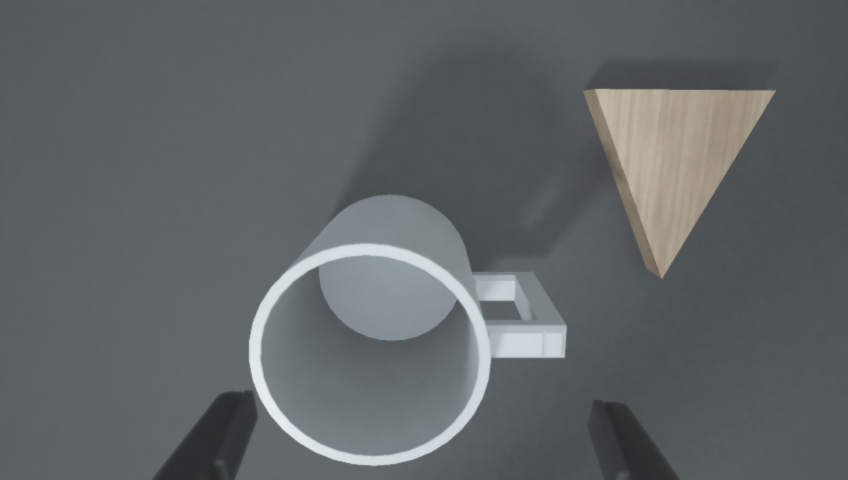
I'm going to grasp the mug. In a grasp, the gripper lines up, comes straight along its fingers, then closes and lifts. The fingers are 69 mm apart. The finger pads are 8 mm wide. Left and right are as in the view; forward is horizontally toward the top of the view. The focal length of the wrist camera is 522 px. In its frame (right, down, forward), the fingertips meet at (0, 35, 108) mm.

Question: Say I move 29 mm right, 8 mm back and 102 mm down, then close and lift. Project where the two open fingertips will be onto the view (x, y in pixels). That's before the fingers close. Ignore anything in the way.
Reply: (413, 282) and (586, 286)

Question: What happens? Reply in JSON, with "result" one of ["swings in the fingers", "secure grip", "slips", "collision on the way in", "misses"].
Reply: {"result": "secure grip"}
